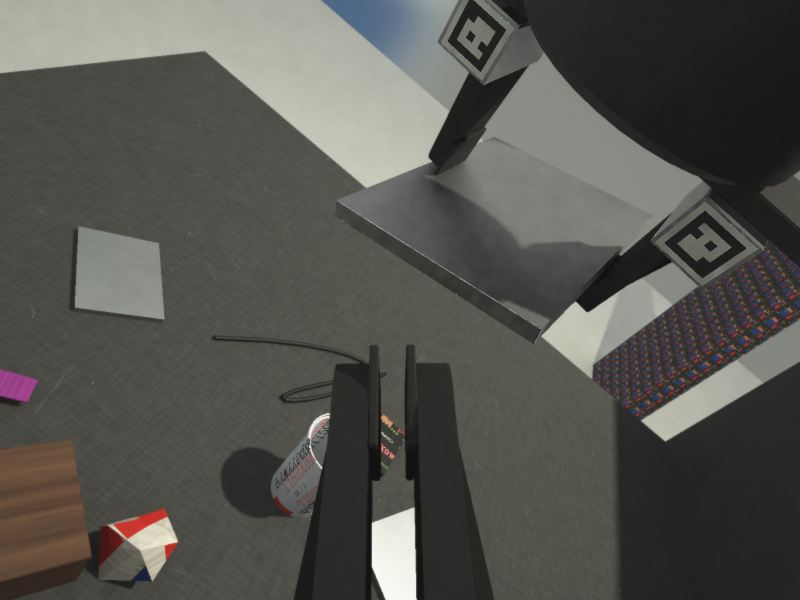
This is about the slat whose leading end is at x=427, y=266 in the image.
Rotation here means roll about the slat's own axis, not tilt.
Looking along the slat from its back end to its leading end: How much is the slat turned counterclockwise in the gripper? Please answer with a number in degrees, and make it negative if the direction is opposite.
-18

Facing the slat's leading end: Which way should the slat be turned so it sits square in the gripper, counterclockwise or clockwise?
Clockwise
